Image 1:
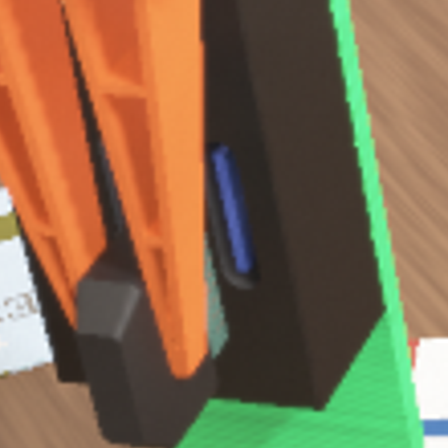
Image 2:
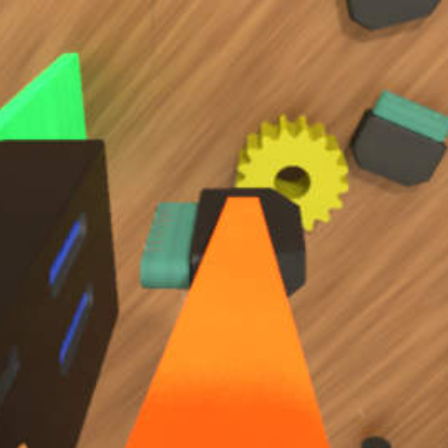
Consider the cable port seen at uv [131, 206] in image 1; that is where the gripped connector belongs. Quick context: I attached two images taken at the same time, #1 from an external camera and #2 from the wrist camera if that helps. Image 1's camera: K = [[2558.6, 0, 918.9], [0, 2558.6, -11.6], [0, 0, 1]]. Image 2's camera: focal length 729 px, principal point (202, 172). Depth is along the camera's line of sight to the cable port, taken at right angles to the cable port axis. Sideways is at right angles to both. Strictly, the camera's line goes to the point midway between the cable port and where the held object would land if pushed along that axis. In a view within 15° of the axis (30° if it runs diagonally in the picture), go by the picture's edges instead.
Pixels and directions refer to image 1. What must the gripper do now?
Shift the gripped connector 15.9 mm left and 14.6 mm to the far side. Then guide it straight in.
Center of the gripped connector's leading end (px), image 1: (197, 272)
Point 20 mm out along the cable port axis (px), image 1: (77, 273)
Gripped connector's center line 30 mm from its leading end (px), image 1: (115, 383)
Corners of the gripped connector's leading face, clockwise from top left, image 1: (162, 197), (198, 200), (230, 345), (195, 342)
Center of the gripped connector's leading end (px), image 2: (151, 242)
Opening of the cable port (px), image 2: (78, 325)
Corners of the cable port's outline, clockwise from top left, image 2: (91, 276), (94, 302), (62, 383), (59, 354)
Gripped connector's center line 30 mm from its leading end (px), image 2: (294, 242)
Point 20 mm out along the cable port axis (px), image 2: (166, 326)
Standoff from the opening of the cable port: 17.9 mm
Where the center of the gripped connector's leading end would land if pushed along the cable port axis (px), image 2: (67, 242)
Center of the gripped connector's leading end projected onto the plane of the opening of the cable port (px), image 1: (241, 212)
